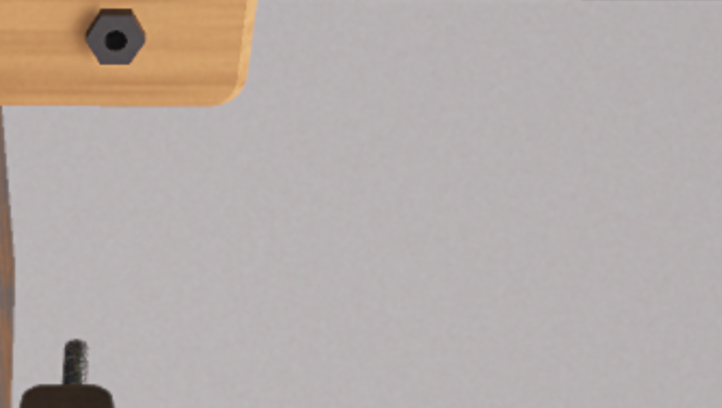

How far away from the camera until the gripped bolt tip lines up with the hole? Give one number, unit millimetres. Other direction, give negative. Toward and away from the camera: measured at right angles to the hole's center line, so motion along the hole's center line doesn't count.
-0.7
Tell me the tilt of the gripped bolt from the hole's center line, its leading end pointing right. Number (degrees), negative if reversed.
1.9
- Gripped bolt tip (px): (76,347)
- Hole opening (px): (115,40)
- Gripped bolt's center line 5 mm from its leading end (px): (74,378)
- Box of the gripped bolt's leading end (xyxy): [63, 338, 89, 356]
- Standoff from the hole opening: 64.8 mm
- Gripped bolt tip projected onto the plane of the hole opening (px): (78,46)
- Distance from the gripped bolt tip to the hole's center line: 5.7 mm
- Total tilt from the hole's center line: 2.1°
